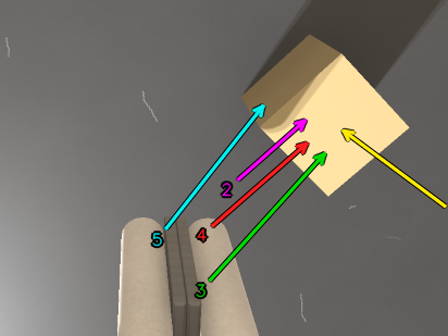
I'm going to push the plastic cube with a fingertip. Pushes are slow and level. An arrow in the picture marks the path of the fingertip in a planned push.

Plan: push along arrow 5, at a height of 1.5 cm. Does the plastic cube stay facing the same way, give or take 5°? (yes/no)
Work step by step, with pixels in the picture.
The push goes from [166, 228] to [262, 106].
In the picture, it goes mostly up.
The center of mass is at [318, 111].
The push's line passes left of the center of mass.
Pushing up, left of the center of mass, turns it clockwise.
Answer: no
